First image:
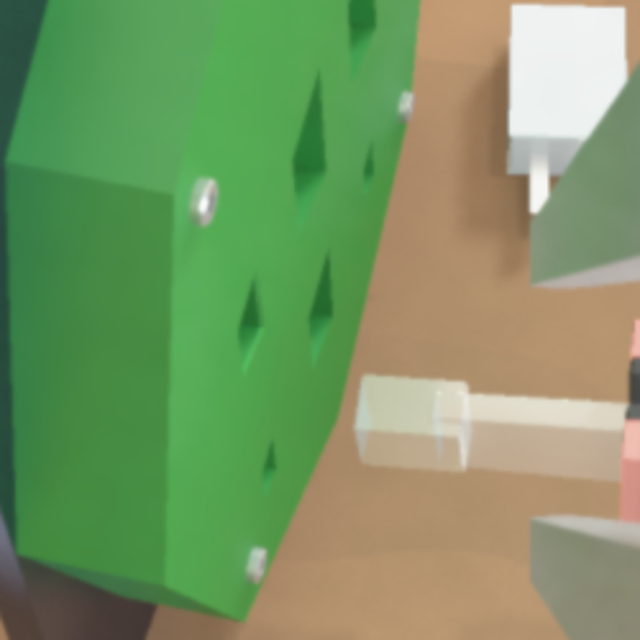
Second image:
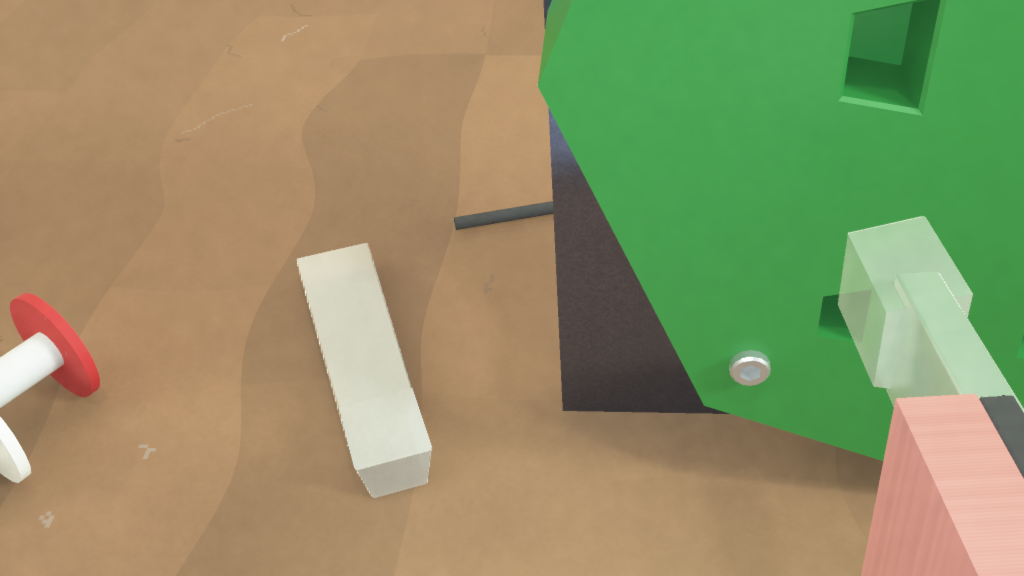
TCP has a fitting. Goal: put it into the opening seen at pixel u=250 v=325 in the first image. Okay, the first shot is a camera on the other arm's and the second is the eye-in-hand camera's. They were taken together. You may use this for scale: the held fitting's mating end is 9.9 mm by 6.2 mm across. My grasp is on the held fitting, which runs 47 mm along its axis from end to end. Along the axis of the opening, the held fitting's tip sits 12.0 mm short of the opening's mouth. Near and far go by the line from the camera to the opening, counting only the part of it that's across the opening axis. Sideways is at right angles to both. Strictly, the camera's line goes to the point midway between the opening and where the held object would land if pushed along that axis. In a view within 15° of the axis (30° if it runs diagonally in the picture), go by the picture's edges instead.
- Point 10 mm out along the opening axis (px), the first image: (342, 343)
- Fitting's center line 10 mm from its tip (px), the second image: (914, 336)
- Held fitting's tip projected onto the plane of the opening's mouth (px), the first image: (256, 401)
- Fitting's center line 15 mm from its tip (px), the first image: (497, 433)
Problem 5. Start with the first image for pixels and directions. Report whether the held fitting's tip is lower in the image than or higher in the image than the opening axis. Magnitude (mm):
7.9 mm lower
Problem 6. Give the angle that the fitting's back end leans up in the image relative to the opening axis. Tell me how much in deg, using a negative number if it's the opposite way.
7
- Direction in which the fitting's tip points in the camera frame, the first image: [-0.99, -0.08, 0.12]
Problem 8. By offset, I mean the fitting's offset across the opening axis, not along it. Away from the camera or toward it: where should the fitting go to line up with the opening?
Toward it
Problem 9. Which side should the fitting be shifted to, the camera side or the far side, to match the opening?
The camera side, 10.7 mm.
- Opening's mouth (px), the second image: (889, 57)
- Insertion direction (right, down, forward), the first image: [-0.97, -0.20, 0.11]
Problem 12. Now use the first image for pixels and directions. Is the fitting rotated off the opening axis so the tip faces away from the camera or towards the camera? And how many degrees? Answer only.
1° away
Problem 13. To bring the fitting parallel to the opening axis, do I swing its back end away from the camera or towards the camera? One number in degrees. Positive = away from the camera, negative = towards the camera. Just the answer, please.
1
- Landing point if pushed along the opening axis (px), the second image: (855, 185)
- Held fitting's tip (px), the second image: (877, 265)
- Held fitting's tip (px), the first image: (362, 423)
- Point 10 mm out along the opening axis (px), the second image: (912, 118)
